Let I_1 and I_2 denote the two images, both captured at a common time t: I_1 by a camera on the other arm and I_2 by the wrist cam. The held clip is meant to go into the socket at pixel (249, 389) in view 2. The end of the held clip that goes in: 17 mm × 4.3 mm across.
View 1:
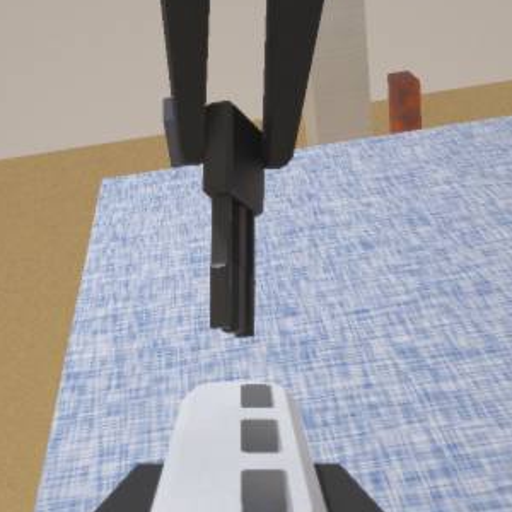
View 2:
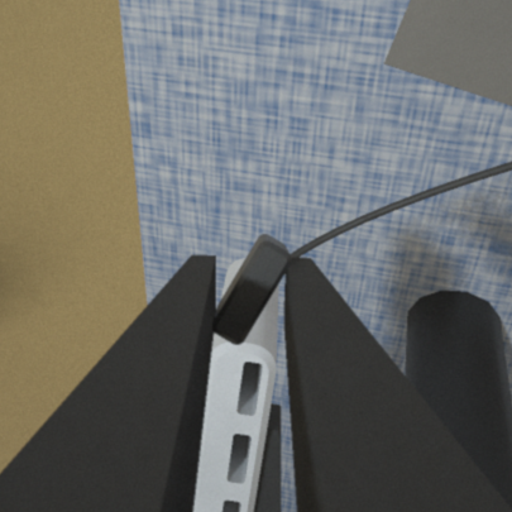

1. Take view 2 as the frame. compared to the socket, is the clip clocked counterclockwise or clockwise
clockwise
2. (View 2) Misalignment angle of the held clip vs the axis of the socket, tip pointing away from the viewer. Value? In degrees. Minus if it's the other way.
+17
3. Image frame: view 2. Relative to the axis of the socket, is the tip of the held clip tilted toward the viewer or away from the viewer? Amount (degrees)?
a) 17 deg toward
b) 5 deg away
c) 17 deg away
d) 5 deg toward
c
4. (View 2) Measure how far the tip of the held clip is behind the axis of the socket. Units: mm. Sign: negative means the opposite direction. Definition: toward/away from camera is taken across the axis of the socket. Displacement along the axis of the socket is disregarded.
-43
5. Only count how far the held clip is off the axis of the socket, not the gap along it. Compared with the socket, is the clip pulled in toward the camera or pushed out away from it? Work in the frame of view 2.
Pulled in
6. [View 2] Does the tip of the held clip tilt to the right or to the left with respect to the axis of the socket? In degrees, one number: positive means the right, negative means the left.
-1
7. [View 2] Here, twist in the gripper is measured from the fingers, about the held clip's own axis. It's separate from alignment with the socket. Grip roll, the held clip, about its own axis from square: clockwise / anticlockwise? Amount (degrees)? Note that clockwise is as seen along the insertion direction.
Clockwise, 30 deg
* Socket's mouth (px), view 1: [256, 395]
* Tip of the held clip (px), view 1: [232, 332]
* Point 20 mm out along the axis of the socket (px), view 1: [257, 280]
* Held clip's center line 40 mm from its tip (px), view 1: [234, 157]
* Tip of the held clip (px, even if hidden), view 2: [252, 263]
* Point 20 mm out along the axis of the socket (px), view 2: [245, 433]
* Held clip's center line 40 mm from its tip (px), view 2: [251, 286]
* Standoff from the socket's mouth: 5 mm
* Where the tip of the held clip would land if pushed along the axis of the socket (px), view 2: [252, 256]
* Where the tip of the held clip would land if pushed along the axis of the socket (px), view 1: [232, 352]
